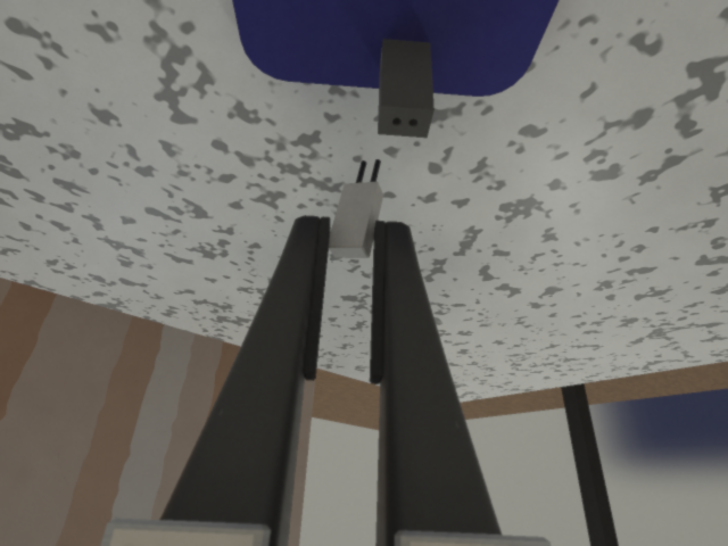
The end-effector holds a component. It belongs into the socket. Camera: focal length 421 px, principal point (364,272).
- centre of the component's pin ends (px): (371,161)
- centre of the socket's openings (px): (404,122)
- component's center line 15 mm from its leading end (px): (357,214)
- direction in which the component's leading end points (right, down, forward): [0.20, -0.88, 0.44]
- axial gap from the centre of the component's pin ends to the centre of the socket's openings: 3.2 mm
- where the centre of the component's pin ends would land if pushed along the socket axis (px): (371,151)
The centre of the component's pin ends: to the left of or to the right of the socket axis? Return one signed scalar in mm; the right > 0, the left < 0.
-7.4
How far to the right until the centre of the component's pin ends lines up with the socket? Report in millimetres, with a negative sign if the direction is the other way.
7.4
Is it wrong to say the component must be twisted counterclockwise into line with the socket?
Yes
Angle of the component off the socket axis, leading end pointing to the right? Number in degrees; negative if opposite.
9
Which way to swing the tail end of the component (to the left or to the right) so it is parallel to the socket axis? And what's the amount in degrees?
right, 9°
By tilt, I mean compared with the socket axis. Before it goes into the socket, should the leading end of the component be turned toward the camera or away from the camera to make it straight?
away
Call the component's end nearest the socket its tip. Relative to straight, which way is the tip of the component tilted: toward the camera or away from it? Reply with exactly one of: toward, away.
toward
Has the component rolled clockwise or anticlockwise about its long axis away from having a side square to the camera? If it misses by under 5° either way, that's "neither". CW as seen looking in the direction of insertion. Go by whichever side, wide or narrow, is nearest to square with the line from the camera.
anticlockwise
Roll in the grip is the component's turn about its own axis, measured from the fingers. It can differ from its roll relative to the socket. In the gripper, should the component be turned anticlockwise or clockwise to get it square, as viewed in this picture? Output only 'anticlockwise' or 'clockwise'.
clockwise
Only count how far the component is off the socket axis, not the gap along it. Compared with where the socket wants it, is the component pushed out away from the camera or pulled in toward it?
Pushed out
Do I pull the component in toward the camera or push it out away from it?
Pull it in toward the camera, 8.6 mm.
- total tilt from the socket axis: 10°
